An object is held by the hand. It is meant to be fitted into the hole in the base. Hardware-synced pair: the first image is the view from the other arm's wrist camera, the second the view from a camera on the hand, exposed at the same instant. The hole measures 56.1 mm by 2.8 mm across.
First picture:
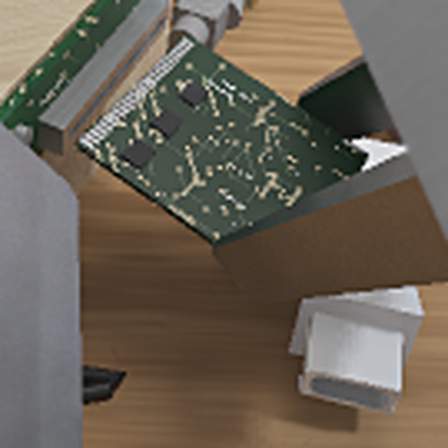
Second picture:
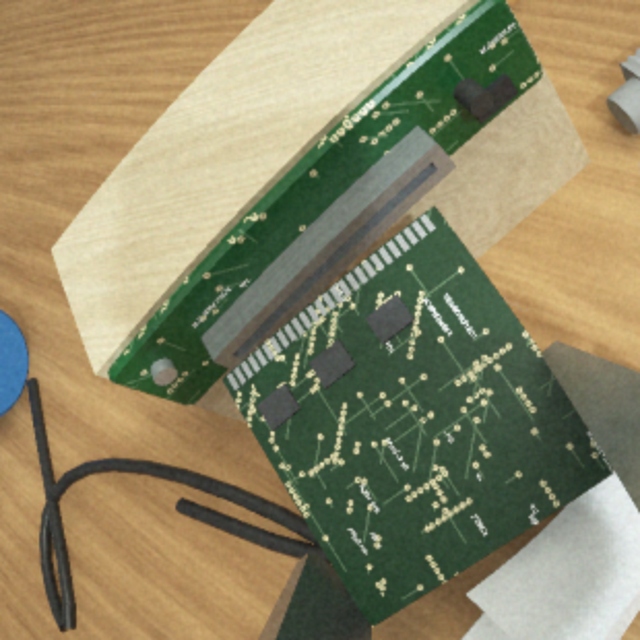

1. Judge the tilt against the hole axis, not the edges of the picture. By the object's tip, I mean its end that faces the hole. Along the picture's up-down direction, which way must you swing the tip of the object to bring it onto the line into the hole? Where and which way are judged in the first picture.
Downward

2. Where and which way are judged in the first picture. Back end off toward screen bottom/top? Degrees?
Toward screen bottom, 14°

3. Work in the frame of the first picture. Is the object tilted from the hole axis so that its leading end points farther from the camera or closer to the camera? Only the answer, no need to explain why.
closer

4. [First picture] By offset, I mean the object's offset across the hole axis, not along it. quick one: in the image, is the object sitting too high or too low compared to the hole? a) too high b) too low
b

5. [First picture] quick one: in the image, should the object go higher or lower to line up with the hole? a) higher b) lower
a

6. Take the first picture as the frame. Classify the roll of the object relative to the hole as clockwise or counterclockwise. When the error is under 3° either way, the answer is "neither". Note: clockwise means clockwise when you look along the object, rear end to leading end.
neither

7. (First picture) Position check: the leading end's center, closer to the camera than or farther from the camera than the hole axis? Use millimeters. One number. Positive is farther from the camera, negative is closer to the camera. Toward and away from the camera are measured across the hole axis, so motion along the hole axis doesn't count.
-4.7

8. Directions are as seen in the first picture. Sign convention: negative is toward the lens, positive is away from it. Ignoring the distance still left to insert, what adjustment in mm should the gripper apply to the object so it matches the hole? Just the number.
4.7
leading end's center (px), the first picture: (134, 86)
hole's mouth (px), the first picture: (120, 73)
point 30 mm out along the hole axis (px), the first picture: (226, 111)
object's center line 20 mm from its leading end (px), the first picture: (198, 130)
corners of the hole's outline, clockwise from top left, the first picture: (164, 15), (163, 23), (68, 140), (69, 132)
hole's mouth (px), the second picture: (330, 262)
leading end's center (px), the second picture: (322, 294)
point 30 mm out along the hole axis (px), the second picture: (407, 366)
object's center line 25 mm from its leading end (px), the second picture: (390, 399)
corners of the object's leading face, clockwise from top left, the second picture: (224, 376), (430, 207), (433, 209), (228, 377)
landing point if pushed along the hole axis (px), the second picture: (309, 275)
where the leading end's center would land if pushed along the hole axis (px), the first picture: (112, 78)

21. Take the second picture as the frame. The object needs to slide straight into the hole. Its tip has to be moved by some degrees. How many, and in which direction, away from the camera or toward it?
15 degrees, away from the camera.

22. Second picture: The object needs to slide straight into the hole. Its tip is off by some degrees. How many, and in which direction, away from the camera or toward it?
15 degrees, toward the camera.

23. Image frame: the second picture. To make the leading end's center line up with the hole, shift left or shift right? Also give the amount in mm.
5.0 mm right

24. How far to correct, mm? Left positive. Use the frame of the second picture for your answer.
-5.0 mm
